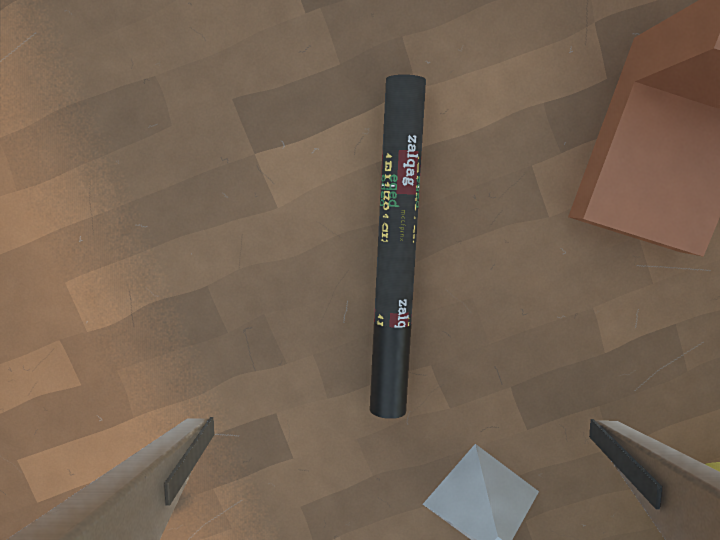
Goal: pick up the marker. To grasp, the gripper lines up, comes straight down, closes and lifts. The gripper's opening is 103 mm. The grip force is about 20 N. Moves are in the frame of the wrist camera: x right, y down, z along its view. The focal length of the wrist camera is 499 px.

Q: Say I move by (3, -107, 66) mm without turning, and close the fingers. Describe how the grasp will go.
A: It's held firmly, and lifts cleanly.

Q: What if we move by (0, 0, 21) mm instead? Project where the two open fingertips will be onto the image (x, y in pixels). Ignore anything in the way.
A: (233, 404) and (558, 406)
